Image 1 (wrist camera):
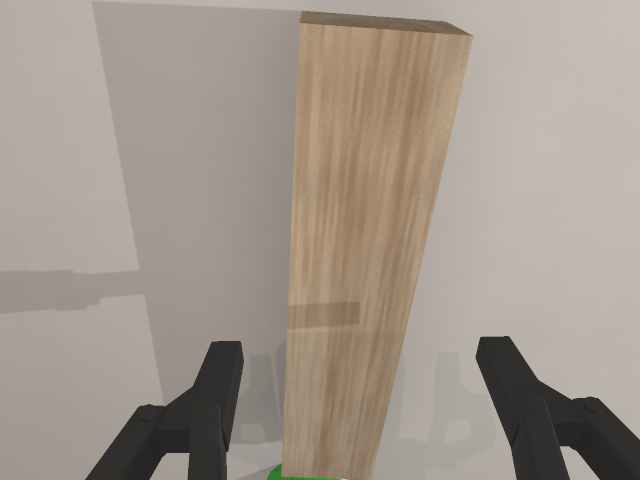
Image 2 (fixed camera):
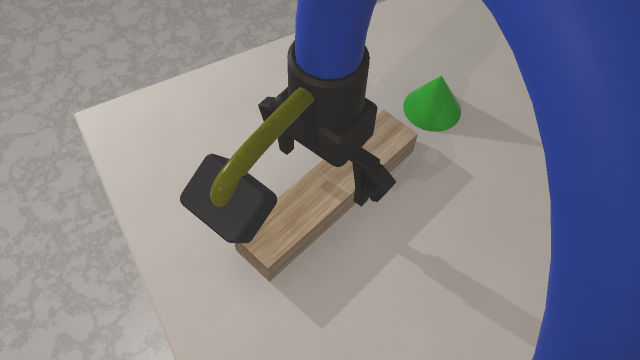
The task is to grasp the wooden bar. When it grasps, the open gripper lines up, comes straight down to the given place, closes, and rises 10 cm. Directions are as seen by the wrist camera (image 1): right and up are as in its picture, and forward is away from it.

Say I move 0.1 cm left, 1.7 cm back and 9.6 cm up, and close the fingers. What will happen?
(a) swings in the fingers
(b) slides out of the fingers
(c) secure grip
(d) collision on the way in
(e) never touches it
c
